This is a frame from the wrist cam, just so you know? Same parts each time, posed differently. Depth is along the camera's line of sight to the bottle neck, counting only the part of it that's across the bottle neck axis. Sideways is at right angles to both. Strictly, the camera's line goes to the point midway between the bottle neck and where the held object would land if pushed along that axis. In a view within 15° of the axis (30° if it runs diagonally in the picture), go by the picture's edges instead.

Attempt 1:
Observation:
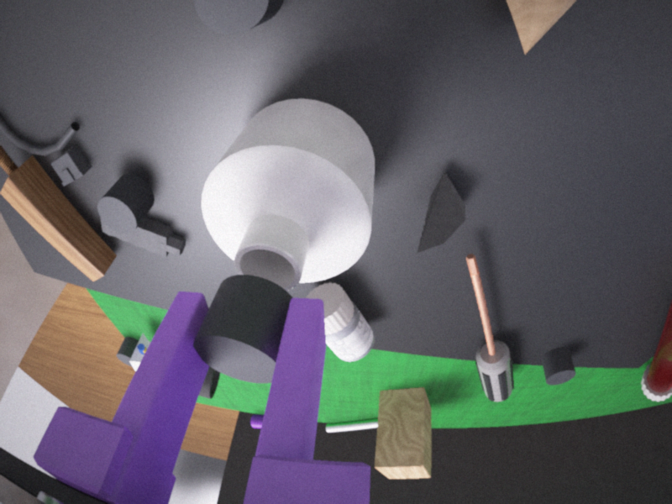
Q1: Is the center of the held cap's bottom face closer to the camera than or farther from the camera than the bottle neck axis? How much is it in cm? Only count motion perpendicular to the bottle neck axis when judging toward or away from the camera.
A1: farther, 0.41 cm
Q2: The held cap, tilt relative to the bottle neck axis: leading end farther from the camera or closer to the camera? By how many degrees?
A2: closer, 1°
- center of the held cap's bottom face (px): (258, 302)
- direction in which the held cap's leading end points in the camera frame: [0.16, -0.69, 0.70]

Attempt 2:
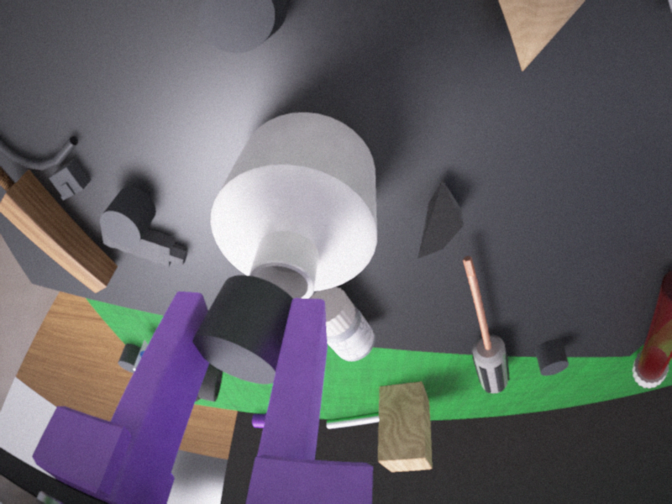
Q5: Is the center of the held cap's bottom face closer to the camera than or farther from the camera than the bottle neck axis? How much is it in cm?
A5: closer, 0.15 cm
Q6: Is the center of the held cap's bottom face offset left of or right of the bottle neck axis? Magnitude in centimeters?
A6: left, 0.40 cm
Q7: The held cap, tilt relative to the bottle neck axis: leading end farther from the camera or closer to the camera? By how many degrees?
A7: closer, 4°
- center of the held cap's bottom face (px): (261, 302)
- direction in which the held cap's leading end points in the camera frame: [0.26, -0.70, 0.67]

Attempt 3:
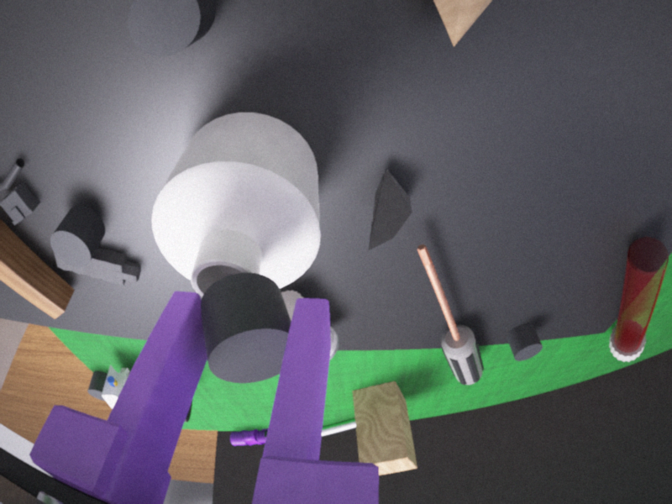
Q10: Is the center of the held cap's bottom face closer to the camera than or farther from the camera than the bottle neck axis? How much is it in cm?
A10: farther, 0.06 cm
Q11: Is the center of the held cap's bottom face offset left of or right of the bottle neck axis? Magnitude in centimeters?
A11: right, 0.54 cm
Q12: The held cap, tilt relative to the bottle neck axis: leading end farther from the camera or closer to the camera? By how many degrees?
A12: farther, 7°
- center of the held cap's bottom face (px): (241, 302)
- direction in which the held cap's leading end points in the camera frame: [-0.34, -0.62, 0.70]

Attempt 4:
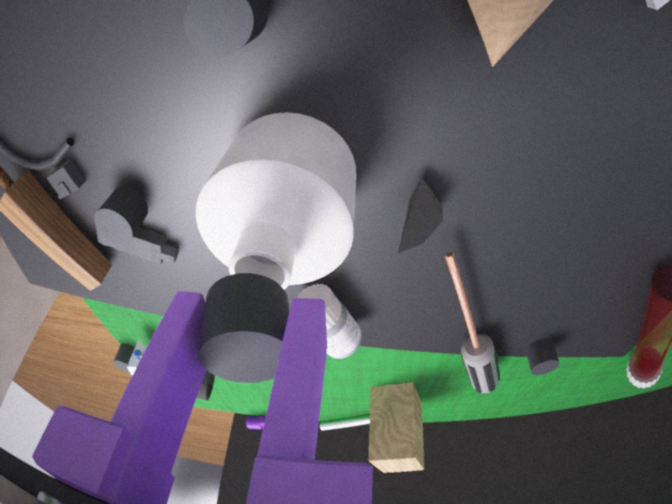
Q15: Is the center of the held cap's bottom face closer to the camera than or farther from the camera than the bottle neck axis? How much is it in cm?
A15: closer, 0.24 cm
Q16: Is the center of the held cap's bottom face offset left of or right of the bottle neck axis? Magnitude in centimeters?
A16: left, 0.10 cm
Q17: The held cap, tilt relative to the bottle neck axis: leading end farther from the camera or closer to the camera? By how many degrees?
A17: farther, 8°
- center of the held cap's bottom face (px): (247, 302)
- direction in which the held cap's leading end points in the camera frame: [-0.15, -0.64, 0.75]

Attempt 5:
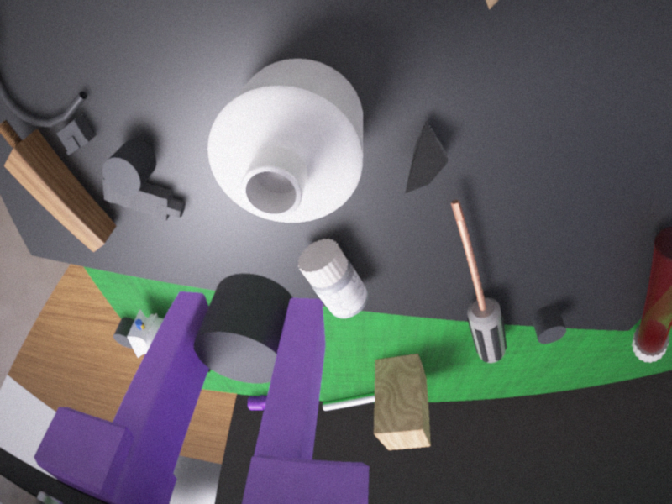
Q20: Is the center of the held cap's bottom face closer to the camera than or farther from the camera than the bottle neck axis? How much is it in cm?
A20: farther, 1.31 cm
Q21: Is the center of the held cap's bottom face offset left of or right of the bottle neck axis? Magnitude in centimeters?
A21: right, 0.50 cm
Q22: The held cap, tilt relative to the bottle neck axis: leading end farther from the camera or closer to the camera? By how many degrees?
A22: farther, 3°
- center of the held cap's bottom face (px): (255, 302)
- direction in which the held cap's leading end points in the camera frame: [0.09, -0.65, 0.75]

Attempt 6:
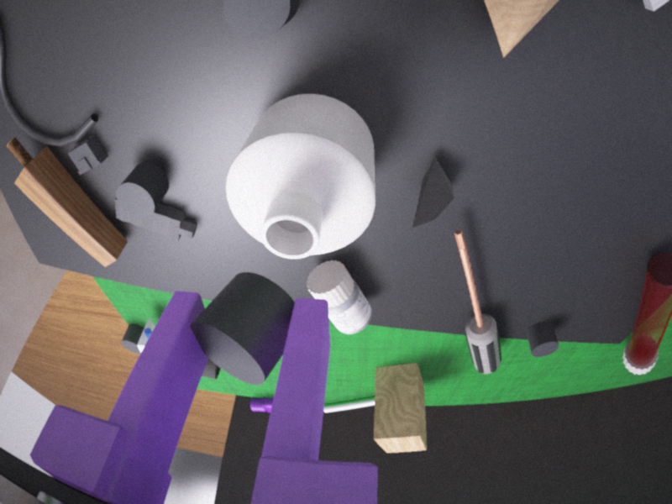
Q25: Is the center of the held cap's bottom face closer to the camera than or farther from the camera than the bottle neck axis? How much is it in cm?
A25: closer, 0.10 cm
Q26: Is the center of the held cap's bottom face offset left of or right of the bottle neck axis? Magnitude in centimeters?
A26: left, 0.19 cm
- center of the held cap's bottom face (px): (266, 304)
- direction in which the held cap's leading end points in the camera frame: [0.43, -0.59, 0.68]

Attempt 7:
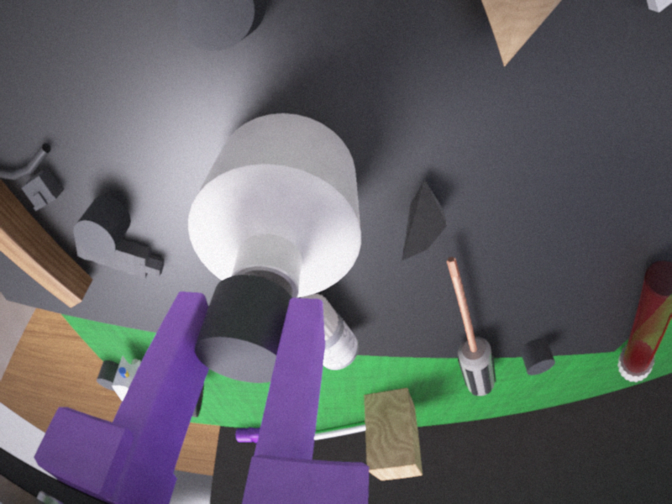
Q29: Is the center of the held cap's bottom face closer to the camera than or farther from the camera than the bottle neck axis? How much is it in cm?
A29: farther, 0.14 cm
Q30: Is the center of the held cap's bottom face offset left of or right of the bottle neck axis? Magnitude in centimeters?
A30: left, 0.18 cm
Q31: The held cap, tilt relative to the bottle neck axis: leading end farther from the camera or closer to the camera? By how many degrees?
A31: closer, 2°
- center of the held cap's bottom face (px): (254, 302)
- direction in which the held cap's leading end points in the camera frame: [0.07, -0.70, 0.72]

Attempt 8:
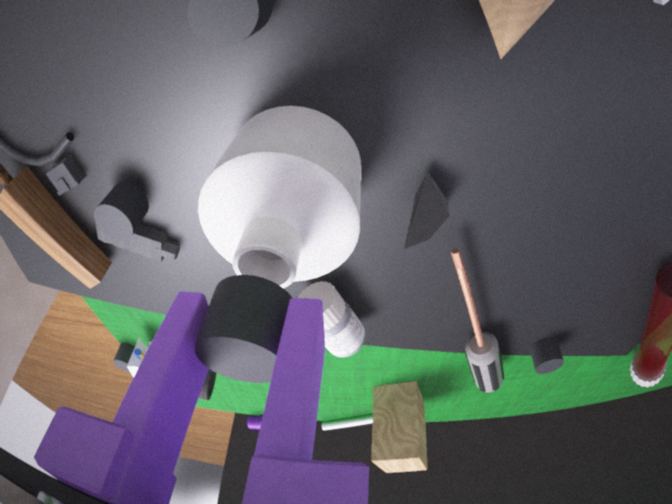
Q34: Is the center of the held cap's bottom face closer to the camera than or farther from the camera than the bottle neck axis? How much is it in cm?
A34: 0.00 cm
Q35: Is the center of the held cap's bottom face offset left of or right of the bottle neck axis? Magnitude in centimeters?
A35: 0.00 cm
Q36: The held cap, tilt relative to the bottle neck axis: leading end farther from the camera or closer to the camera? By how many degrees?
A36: 0°
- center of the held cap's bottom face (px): (254, 302)
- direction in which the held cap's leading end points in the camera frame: [0.07, -0.70, 0.72]
